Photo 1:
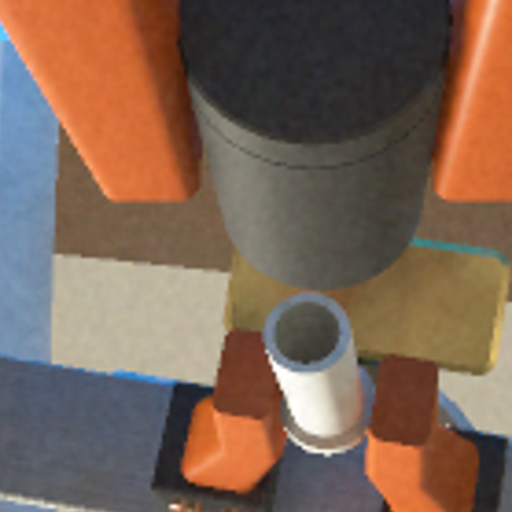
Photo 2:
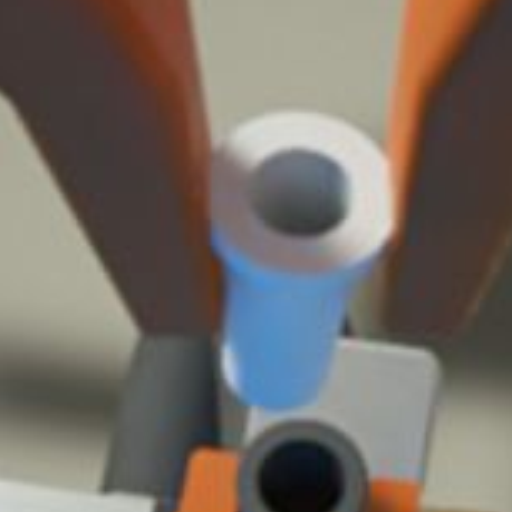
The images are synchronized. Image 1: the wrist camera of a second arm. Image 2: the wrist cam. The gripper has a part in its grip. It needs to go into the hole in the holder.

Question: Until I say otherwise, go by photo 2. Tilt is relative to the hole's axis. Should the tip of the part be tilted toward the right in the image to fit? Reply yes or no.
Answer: yes
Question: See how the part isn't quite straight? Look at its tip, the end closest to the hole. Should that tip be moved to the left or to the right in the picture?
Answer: Right
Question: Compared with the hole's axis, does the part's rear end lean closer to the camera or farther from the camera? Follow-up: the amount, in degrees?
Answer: 3° farther
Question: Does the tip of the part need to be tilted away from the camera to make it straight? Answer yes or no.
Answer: yes
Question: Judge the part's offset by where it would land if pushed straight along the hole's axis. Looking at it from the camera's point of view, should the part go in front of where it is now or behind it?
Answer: front
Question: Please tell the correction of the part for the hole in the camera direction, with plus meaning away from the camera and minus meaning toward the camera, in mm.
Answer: -2 mm
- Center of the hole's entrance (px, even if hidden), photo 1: (321, 196)
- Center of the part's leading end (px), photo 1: (306, 332)
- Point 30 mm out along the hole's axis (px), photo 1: (327, 318)
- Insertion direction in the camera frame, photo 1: [-0.02, -0.30, -0.95]
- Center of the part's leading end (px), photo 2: (277, 364)
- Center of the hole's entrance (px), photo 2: (301, 480)
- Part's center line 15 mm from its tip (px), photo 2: (290, 271)
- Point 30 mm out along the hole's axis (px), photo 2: (299, 384)
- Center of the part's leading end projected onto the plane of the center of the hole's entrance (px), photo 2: (284, 466)
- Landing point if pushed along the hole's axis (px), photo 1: (294, 214)
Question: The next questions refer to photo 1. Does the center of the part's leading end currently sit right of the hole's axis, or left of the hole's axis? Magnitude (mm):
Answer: 2 mm left
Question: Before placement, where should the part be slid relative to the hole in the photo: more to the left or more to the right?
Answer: It should be slid more to the right.
